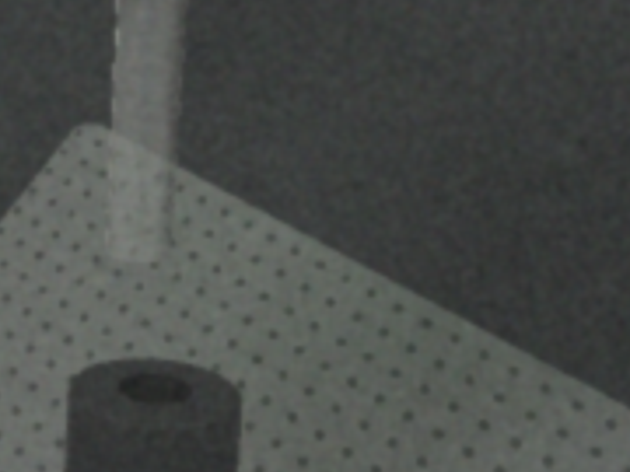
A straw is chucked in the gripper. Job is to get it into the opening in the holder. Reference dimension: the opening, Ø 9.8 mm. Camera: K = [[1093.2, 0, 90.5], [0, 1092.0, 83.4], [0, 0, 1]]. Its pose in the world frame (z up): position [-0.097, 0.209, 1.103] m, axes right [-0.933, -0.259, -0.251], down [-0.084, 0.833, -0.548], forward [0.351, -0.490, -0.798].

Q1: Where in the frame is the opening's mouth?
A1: [155, 388]
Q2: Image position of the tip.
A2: [137, 250]
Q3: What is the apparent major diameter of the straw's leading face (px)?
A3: 65
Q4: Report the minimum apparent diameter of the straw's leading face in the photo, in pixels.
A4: 23
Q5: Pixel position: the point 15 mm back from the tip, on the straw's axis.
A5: [144, 131]
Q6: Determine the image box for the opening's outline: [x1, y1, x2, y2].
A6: [116, 374, 193, 404]
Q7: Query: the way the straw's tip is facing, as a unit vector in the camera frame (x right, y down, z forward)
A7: [-0.05, 0.98, 0.21]
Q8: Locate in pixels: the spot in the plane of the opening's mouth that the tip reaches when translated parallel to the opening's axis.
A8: [129, 399]
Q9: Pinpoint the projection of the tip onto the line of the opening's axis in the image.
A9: [163, 244]
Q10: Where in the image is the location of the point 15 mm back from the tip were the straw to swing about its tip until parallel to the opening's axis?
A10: [144, 128]
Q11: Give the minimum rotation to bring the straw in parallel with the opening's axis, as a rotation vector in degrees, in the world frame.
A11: [5, 1, 2]
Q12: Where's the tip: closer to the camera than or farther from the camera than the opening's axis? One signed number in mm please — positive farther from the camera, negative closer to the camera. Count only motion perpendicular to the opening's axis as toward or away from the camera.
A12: -4.0
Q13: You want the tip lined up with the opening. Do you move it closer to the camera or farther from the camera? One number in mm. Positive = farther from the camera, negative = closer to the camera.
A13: 4.0
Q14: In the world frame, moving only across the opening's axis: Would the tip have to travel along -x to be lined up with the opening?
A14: yes
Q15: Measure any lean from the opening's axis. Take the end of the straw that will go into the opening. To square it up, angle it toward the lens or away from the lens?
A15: Toward the lens
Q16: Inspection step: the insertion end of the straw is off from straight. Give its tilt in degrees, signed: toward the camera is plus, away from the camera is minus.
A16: -6°
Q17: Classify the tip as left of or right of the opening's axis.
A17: left
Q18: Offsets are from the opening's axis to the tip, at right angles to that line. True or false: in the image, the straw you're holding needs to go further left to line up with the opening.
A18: False
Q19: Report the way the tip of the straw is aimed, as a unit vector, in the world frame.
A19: [0.04, 0.72, -0.69]
